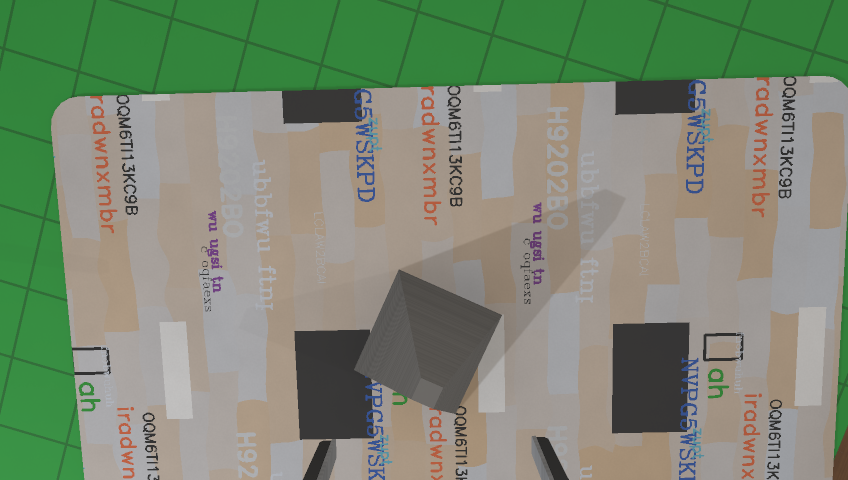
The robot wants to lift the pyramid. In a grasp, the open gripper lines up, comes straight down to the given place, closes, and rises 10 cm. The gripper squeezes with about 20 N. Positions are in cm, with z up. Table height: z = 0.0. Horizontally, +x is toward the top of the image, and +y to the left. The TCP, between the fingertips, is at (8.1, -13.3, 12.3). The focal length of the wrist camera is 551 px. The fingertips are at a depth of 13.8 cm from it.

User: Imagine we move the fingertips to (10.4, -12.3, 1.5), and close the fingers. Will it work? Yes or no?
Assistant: No

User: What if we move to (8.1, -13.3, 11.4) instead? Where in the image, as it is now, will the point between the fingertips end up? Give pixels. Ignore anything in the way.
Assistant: (433, 430)

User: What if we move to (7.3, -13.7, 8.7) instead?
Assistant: (447, 415)

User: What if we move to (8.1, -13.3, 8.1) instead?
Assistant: (432, 385)

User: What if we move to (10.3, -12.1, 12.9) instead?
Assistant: (384, 367)

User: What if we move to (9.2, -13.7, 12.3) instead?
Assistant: (452, 402)

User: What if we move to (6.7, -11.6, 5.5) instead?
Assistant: (387, 395)

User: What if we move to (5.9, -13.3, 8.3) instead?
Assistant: (432, 449)
